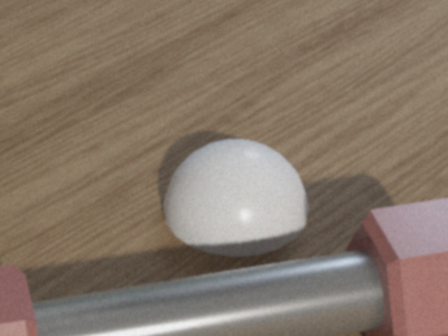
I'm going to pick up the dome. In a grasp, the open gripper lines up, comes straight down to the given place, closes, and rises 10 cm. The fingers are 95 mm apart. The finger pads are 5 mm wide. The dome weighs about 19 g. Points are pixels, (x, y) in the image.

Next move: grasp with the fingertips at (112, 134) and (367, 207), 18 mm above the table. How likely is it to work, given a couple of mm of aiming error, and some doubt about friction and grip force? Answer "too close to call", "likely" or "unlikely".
unlikely
